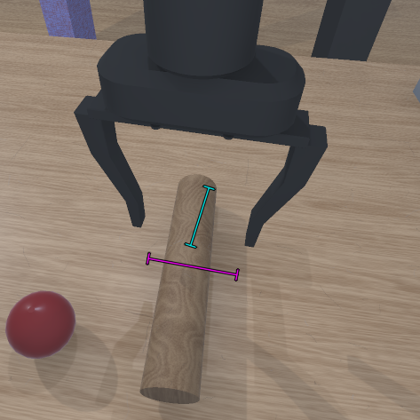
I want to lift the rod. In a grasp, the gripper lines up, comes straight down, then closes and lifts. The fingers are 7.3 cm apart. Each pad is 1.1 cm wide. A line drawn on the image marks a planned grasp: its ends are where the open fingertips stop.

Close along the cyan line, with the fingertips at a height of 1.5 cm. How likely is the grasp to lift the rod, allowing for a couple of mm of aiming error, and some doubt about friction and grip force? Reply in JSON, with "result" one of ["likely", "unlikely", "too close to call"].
{"result": "unlikely"}
